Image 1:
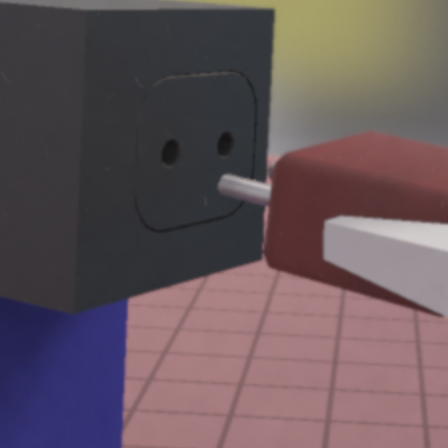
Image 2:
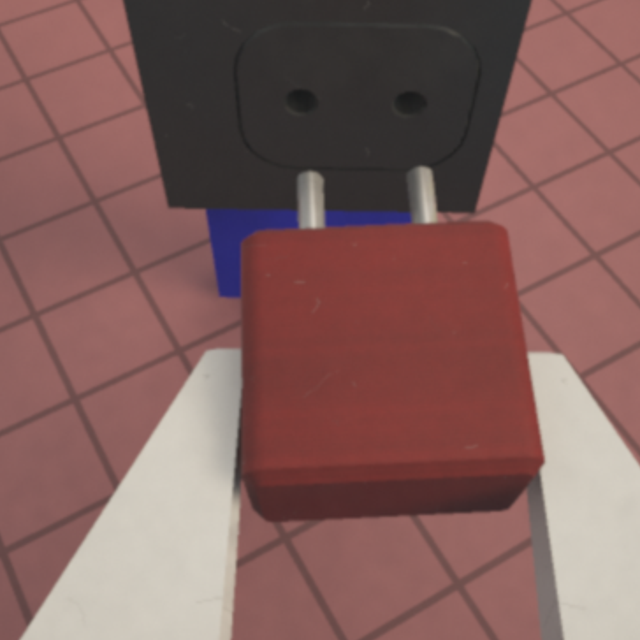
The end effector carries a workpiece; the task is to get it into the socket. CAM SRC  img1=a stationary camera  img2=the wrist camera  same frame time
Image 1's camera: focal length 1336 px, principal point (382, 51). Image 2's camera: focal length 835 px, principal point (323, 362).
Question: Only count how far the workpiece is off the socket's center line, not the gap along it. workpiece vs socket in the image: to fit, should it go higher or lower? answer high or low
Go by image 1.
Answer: high

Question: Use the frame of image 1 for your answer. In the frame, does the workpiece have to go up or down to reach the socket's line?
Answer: It has to go up in the frame.

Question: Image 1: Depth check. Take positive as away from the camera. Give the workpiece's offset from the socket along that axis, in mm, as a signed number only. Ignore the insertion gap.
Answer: +2.5

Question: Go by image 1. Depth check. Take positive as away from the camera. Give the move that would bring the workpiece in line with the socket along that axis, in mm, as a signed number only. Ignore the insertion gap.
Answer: -2.5

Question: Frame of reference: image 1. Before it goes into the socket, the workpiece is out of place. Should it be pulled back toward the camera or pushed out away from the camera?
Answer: Pulled back

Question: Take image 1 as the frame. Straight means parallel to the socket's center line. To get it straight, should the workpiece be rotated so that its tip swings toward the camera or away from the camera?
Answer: Away from the camera

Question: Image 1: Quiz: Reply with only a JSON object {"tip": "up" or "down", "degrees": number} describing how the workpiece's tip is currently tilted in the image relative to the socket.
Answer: {"tip": "up", "degrees": 4}

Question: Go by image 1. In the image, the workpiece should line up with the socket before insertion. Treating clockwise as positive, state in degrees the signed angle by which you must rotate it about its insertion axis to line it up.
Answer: +2°
